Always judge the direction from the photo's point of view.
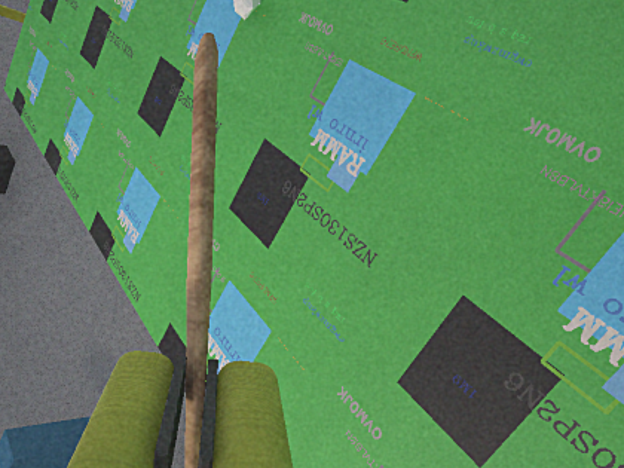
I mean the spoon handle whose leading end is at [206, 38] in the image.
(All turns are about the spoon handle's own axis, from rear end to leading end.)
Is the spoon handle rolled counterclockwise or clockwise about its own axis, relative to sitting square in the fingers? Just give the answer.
clockwise
